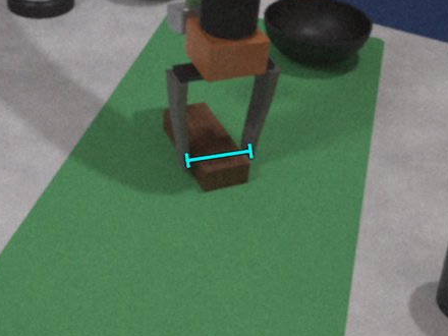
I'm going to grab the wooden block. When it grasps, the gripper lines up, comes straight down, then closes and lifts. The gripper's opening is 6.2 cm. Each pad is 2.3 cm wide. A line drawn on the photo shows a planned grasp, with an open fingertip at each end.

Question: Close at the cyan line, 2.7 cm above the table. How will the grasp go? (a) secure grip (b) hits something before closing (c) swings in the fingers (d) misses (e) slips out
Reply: d
